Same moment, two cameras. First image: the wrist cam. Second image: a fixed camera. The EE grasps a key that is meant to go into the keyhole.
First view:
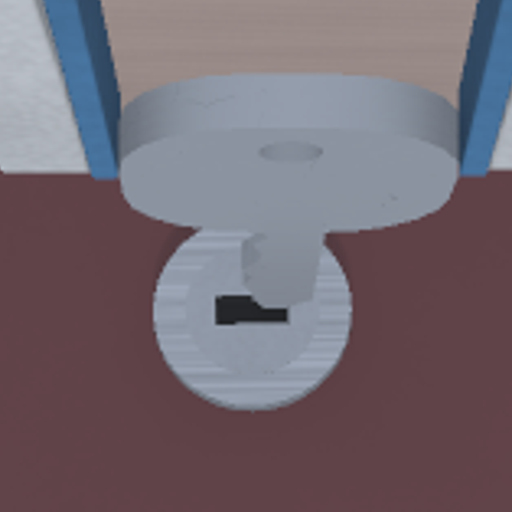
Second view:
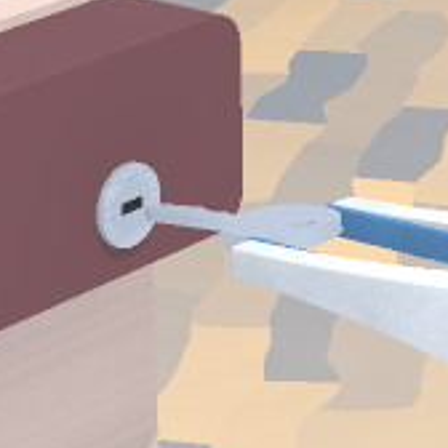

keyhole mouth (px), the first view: (252, 309)
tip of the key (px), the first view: (274, 294)
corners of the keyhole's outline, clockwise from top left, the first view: (215, 296), (289, 295), (289, 323), (215, 324)
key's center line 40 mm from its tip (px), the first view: (289, 141)
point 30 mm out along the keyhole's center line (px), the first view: (243, 161)
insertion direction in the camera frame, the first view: [0.03, 0.17, 0.98]
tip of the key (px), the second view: (148, 210)
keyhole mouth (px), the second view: (131, 205)
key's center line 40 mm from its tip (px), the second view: (295, 230)
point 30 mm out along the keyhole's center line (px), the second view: (242, 237)
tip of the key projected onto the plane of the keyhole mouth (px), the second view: (124, 203)
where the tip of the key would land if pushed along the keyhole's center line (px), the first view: (275, 322)

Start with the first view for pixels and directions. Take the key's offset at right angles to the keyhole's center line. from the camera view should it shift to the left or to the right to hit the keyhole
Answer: to the left

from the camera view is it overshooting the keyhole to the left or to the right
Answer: to the right

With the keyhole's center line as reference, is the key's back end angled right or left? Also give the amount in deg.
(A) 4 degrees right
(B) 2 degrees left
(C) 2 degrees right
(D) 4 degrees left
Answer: C

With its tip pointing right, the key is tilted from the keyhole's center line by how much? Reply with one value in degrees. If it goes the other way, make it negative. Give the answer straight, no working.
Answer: -2

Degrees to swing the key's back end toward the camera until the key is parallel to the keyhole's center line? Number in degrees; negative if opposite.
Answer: -8

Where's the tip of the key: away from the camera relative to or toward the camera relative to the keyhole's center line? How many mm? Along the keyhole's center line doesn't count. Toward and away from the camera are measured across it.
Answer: toward, 1.3 mm

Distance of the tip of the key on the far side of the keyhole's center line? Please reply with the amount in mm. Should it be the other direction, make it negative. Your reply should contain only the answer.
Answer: -1.3

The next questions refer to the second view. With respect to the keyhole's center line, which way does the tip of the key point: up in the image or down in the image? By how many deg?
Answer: down, 6 degrees

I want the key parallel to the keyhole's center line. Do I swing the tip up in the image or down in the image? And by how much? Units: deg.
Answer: up, 6 degrees
